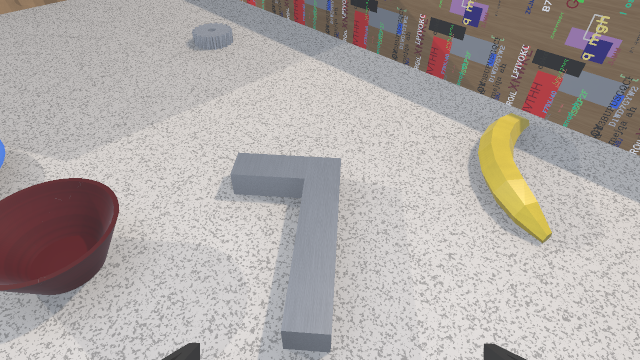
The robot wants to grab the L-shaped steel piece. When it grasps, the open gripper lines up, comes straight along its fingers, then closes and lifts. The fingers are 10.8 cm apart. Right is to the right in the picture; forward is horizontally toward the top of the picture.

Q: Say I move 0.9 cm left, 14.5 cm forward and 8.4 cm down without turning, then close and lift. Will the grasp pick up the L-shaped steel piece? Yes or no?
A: Yes
